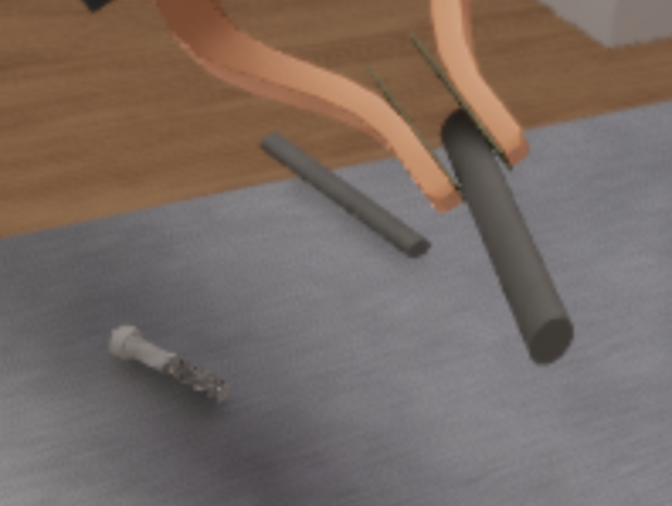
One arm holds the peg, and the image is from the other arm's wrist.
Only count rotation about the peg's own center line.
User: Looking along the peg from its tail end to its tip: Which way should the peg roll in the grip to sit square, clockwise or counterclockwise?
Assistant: counterclockwise
